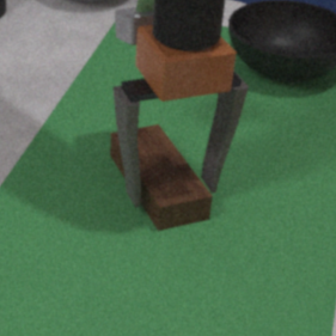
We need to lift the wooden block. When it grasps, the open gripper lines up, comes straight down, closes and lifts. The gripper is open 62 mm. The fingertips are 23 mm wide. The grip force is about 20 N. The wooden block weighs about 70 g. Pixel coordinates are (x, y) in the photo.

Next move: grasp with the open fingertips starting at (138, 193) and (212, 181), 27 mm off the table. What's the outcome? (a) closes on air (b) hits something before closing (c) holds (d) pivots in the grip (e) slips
a
